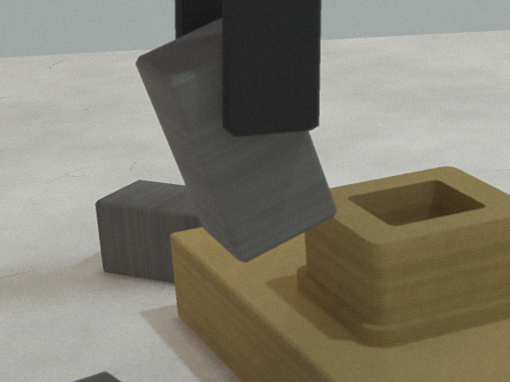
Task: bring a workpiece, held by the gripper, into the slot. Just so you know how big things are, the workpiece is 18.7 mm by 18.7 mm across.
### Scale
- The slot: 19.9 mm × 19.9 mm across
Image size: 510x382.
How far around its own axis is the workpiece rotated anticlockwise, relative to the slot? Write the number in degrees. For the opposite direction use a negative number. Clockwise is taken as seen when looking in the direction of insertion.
0
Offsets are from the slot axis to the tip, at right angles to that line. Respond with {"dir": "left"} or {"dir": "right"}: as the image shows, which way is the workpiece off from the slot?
{"dir": "left"}
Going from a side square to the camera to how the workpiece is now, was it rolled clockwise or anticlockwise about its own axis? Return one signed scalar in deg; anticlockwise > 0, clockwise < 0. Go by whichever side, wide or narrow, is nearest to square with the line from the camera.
+14
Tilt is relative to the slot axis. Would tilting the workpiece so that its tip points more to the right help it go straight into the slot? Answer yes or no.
no
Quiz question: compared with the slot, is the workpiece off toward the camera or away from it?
Toward it
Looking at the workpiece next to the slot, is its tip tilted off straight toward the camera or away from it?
Its tip is tilted off away from the camera.
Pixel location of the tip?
[270, 224]
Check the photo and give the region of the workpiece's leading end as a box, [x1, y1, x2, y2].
[209, 188, 334, 263]
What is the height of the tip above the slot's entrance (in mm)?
5.3 mm
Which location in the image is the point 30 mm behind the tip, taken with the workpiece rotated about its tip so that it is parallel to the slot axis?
[258, 50]
